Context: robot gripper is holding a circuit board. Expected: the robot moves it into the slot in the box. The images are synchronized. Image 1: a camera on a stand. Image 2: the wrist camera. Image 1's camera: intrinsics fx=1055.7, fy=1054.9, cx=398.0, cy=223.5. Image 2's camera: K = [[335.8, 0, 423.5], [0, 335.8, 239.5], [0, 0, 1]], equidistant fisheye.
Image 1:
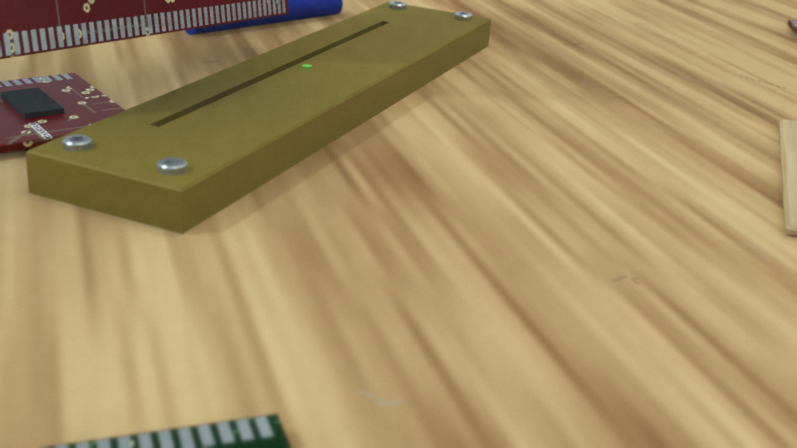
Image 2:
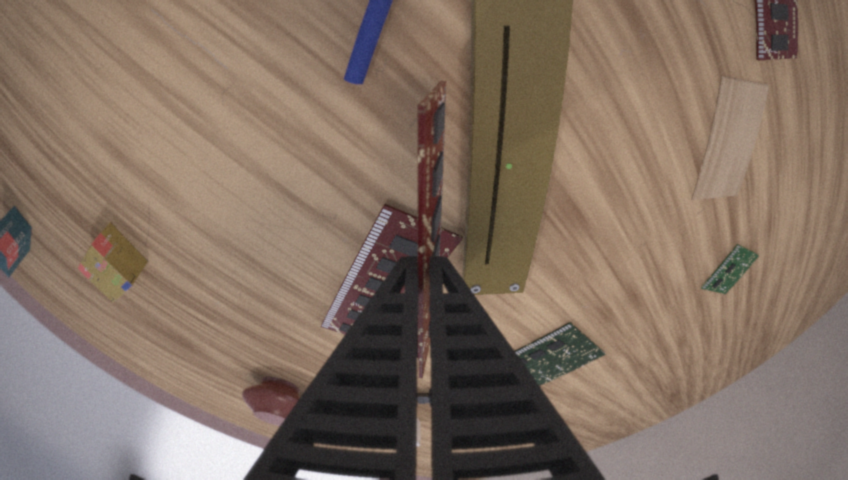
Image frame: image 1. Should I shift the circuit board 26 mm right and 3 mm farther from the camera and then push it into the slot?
Not yet. Tilt the circuit board's rear end 5.2 degrees right and 10.1 degrees closer to the camera, pivoting on its leading end. Turn it 2.0 degrees counterclockwise, as seen from its rear end. Then make that move, and slide it straight in.
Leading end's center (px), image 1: (160, 33)
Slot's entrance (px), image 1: (290, 64)
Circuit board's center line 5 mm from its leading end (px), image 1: (157, 7)
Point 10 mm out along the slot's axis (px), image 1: (291, 16)
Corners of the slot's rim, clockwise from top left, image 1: (156, 121), (378, 22), (386, 23), (165, 123)
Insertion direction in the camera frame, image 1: [-0.06, 0.91, 0.41]
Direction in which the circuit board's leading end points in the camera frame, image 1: [0.05, 0.96, 0.26]
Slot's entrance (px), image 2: (497, 165)
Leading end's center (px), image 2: (439, 217)
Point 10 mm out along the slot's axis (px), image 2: (503, 180)
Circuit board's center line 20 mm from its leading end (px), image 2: (429, 252)
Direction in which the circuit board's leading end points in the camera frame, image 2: [0.17, -0.57, 0.80]
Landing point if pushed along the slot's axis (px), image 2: (438, 206)
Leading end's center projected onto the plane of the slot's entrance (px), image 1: (161, 65)

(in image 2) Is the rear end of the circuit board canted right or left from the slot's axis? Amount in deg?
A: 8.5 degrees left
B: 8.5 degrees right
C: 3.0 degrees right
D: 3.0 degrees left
A

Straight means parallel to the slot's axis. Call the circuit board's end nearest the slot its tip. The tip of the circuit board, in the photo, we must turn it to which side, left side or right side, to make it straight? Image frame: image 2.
left
